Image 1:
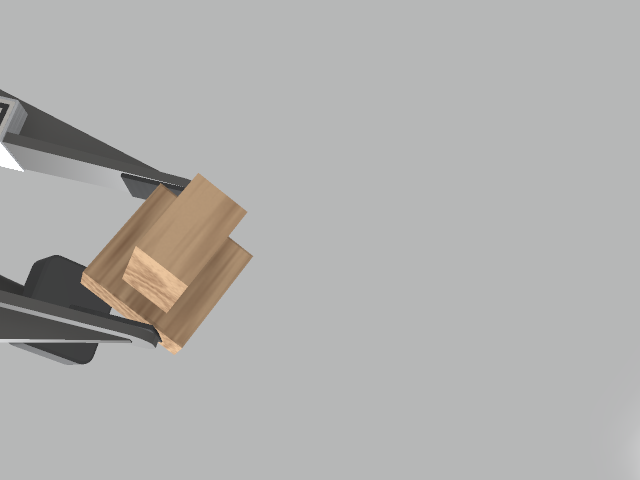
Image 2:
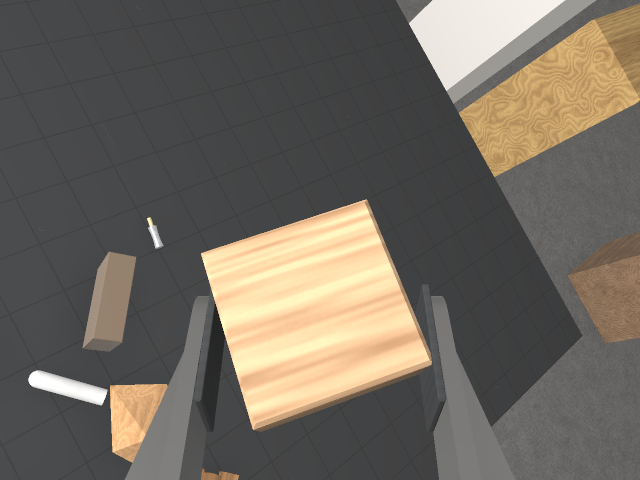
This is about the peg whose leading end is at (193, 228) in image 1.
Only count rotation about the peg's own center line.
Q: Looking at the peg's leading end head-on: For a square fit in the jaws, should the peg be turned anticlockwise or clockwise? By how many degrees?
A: 19° anticlockwise

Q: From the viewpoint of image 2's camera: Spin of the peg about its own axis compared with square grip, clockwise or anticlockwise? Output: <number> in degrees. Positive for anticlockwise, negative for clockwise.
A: +19

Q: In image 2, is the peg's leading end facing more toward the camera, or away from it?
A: Away
